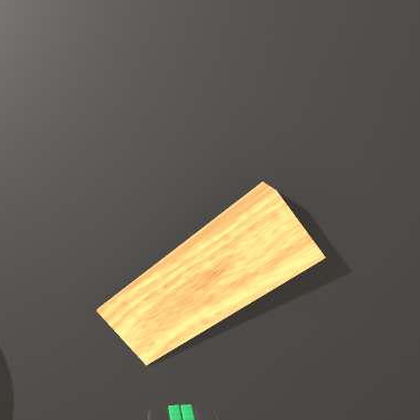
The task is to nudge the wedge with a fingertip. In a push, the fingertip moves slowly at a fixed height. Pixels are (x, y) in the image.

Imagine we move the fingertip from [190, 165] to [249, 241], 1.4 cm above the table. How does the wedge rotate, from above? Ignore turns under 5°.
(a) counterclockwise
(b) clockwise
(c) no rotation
b
